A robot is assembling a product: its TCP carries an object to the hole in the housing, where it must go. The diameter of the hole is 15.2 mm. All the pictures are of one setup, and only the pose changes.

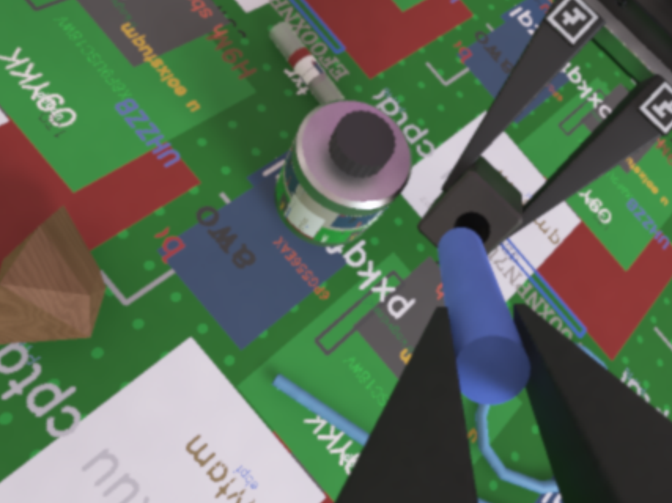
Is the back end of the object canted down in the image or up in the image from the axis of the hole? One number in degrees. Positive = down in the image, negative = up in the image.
0.3
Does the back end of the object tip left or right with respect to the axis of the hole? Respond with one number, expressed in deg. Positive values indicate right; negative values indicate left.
10.2
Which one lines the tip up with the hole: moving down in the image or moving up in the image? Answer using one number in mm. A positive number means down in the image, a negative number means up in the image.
5

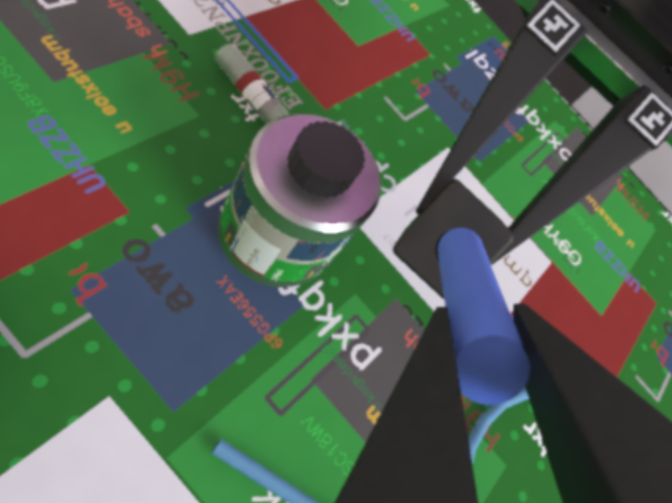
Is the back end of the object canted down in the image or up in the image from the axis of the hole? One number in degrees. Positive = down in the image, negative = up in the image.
8.2
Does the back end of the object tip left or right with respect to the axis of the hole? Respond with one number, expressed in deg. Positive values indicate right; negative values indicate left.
3.6
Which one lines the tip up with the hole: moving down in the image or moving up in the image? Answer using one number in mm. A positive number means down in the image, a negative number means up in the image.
2

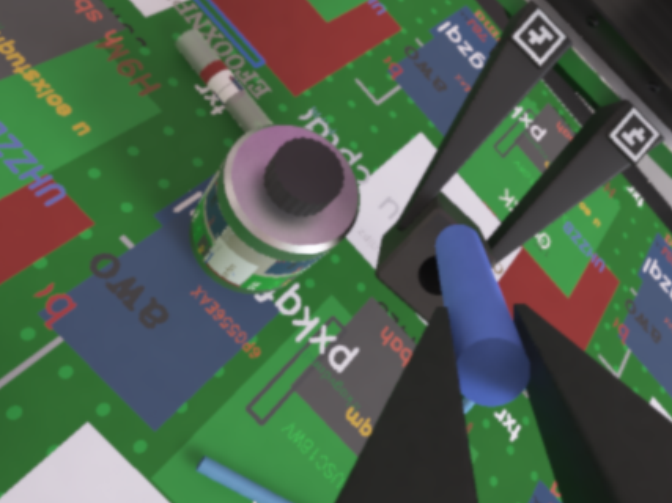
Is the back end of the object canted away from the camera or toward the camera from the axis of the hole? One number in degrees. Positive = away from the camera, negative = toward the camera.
2.5
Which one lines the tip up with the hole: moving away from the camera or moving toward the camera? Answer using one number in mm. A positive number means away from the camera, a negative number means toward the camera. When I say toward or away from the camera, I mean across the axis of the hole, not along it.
12
